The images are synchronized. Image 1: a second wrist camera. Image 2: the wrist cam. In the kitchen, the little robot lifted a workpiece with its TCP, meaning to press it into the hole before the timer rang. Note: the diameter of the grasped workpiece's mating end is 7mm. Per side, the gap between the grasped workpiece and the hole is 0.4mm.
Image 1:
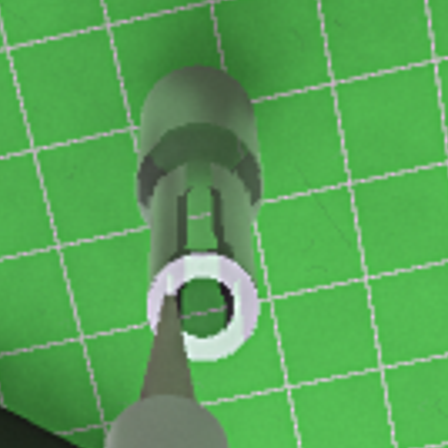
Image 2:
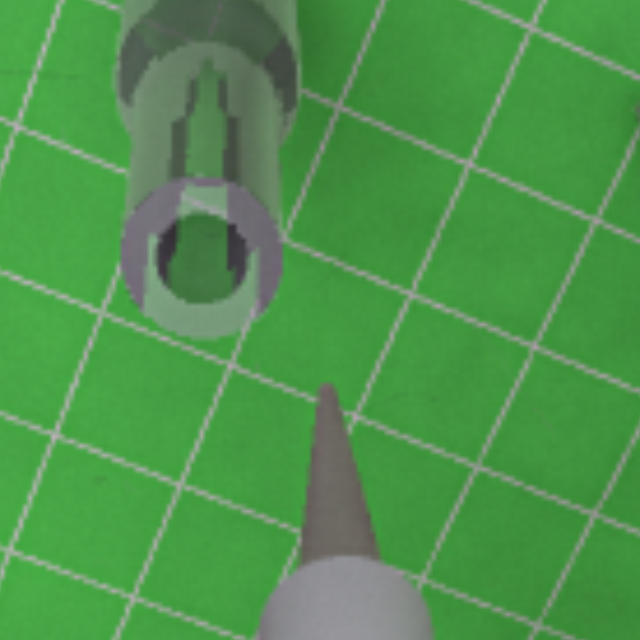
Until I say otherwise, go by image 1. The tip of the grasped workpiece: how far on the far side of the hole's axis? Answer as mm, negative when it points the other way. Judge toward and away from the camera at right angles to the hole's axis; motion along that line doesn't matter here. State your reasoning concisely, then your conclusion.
Image 1: tip at (169, 299), hole at (203, 307)
Image 2: tip at (327, 391), hole at (201, 258)
Let g be the gap along the axis, d the offset away from image 1's camera, and s the offset to the right in image 1
s ≈ -3.9 mm
In image 1 it looks -1.0 mm out along the axis: 0.33 g + 0.95 d + 0.02 s = -1.0
In image 2 it looks 9.3 mm out along the axis: 0.32 g - 0.5 d + 0.81 s = 9.3
Solving: g = 24.3 mm, d = -9.4 mm
Final answer: -9.4
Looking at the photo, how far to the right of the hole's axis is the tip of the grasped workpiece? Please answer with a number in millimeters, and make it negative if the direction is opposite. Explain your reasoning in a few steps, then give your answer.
Tip at (169, 299), hole at (203, 307)
Gap along the axis ≈ 24.5 mm
Pushed straight in, it lands at (170, 233)
Its miss has a component of 31.9 px left
Scale that way ≈ 8.17 px/mm
Offset = 31.9 / 8.17 = 3.9 mm
Final answer: -3.9
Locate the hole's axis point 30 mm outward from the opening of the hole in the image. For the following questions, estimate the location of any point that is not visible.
(205, 398)
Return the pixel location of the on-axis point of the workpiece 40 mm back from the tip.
(166, 442)
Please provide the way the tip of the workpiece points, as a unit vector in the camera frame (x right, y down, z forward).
[0.01, -0.52, 0.86]
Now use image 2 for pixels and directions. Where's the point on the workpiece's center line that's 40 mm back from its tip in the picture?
(344, 620)
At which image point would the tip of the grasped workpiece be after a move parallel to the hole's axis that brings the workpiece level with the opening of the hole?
(319, 284)
